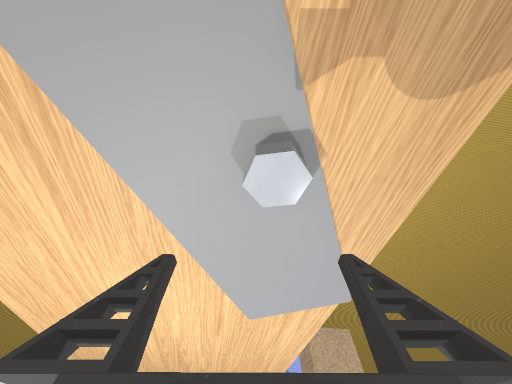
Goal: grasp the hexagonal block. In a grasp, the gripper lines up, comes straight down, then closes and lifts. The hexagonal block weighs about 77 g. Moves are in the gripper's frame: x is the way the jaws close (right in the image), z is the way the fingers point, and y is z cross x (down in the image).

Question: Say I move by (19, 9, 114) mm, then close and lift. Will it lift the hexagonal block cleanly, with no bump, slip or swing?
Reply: Yes

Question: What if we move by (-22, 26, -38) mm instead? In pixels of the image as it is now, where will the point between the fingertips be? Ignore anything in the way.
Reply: (205, 375)

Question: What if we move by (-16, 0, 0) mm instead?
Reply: (226, 258)
